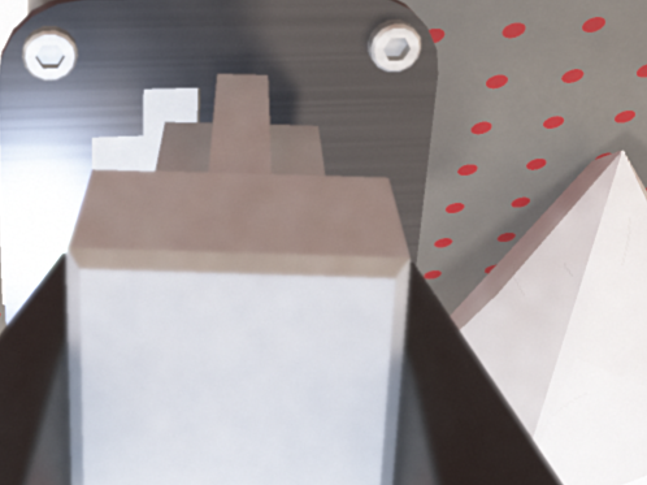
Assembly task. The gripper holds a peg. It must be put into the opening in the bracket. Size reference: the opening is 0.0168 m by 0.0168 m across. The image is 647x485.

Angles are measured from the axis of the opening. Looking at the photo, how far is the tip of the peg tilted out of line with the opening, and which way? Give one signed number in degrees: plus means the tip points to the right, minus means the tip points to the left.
8°
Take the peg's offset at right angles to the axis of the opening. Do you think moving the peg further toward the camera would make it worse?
Yes
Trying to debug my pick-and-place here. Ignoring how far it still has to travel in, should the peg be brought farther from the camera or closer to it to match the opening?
Farther
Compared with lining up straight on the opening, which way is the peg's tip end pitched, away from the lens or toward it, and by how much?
Away from the lens, 7°
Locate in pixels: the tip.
(240, 144)
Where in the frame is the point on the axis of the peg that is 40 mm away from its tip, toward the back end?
(234, 357)
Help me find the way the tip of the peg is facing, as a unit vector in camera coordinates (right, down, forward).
[0.02, -0.30, 0.95]
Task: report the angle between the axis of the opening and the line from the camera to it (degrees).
28 deg
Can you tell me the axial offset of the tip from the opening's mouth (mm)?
2.7 mm
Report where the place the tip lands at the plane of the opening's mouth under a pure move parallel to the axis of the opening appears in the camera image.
(236, 132)
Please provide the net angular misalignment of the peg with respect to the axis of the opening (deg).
11 deg
